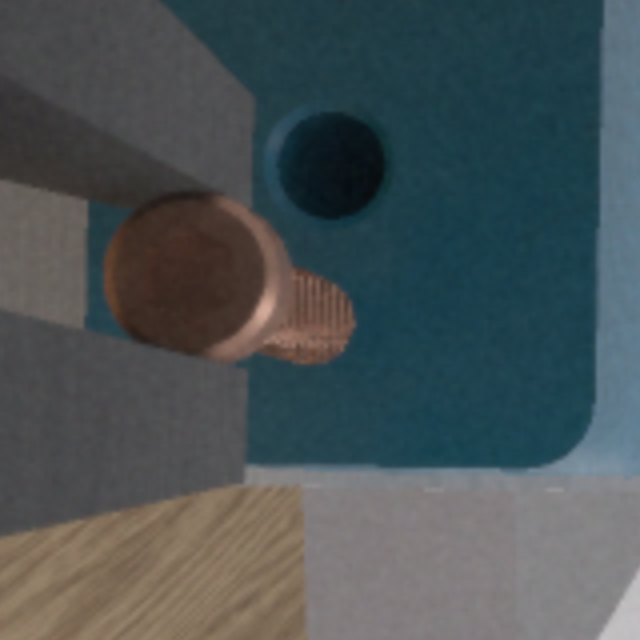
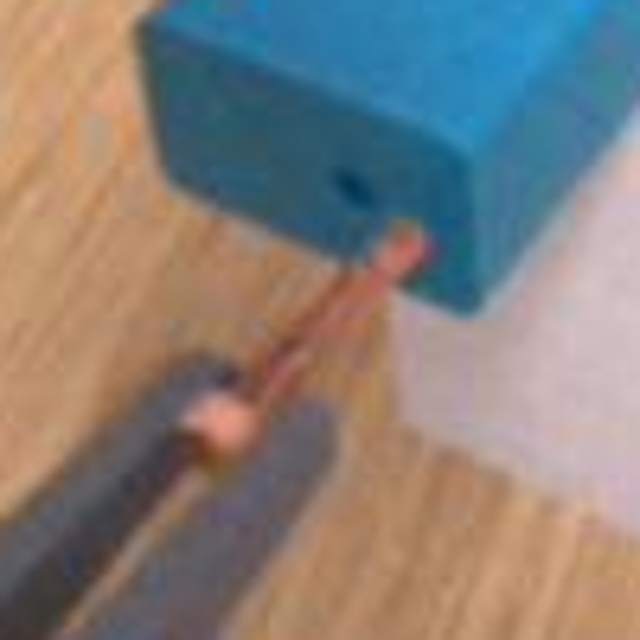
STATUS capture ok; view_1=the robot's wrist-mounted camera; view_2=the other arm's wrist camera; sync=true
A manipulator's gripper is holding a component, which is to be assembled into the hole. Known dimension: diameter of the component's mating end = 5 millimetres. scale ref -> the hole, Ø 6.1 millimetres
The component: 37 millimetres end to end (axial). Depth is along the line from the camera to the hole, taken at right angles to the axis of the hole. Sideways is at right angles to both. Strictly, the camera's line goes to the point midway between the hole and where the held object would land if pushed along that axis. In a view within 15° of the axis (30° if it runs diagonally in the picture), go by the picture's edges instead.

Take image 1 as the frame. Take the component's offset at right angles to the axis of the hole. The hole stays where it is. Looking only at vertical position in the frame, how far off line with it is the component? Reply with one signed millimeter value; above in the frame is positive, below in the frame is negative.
-8.9 mm
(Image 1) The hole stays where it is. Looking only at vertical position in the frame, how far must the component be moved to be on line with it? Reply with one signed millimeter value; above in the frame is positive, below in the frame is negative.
+8.9 mm
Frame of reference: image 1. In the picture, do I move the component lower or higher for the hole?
Move it higher in the picture.
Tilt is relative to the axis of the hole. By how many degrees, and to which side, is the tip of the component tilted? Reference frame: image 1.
5° to the left
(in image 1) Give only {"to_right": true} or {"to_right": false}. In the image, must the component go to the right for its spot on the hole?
{"to_right": true}
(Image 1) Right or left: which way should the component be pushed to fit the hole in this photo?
It should be pushed to the right.
